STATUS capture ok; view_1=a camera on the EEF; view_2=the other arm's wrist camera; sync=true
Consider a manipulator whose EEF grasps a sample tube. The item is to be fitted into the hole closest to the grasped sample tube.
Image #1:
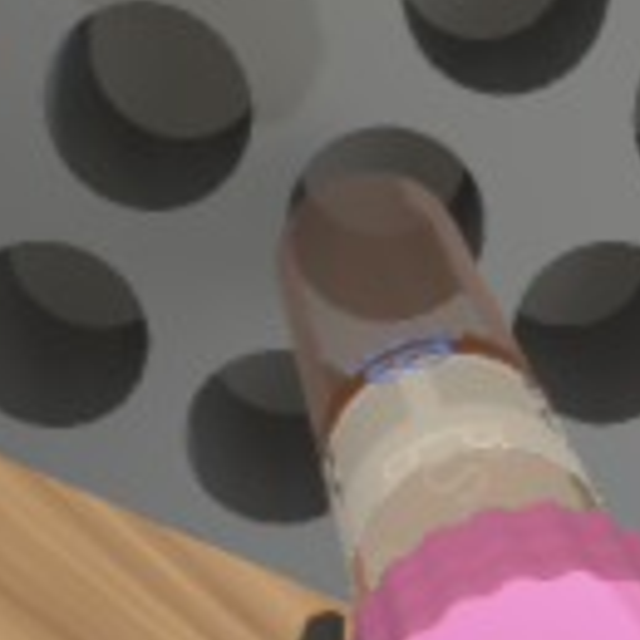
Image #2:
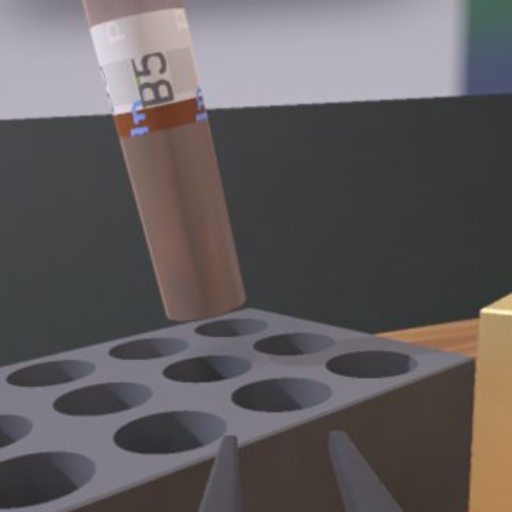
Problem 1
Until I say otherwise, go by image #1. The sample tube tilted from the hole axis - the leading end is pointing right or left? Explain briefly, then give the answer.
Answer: Leading end at (368, 260)
50 mm back along its center line: (433, 432)
If it were straight, that would be at (372, 396)
The difference has a component of 59.9 px right
At about 9.62 px/mm, that's 59.9 / 9.62 = 6.2 mm
Its rear end leans asin(6.2 / 50) = 7° that way, so its leading end points left
=> left
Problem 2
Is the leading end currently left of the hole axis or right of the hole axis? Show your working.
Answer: Leading end at (368, 260), hole at (386, 226)
Gap along the axis ≈ 17.8 mm
Pushed straight in, it lands at (367, 224)
Its miss has a component of 19.3 px left
Scale that way ≈ 7.24 px/mm
Offset = 19.3 / 7.24 = 2.7 mm
=> left
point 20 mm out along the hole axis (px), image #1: (389, 267)
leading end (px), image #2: (207, 309)
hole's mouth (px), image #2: (207, 368)
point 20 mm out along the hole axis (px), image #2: (201, 303)
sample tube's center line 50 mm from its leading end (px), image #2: (164, 133)
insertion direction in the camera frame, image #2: [0.06, 0.92, 0.38]
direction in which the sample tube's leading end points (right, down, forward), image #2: [0.19, 0.88, 0.44]
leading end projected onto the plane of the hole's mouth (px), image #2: (212, 365)
